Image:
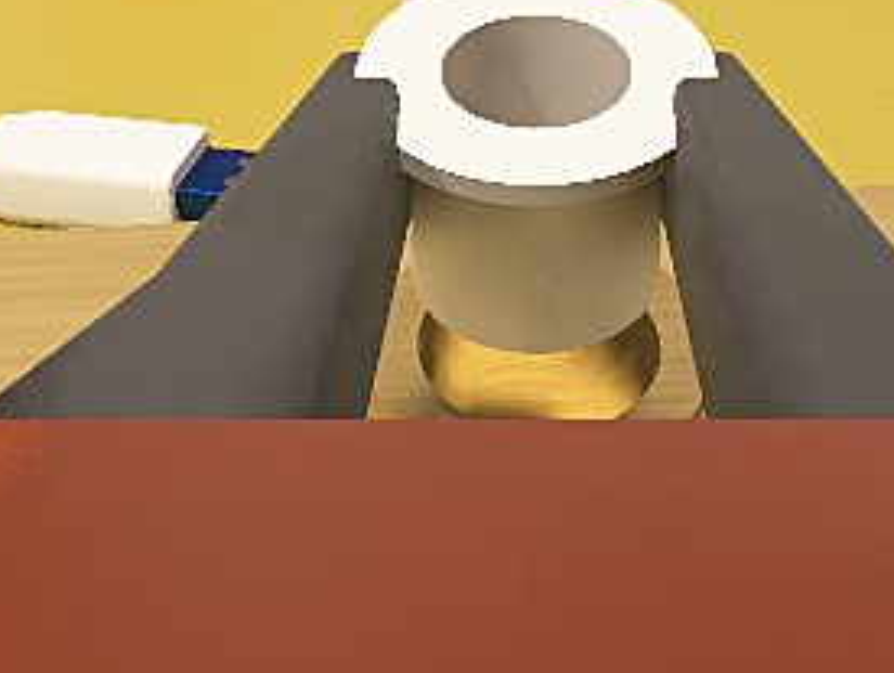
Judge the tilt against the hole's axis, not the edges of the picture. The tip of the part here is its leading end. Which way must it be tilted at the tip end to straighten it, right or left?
left
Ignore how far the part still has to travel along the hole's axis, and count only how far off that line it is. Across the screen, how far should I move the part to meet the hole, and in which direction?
0.6 mm to the right
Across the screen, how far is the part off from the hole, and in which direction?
0.6 mm to the left
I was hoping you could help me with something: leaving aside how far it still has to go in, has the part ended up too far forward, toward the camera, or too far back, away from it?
forward
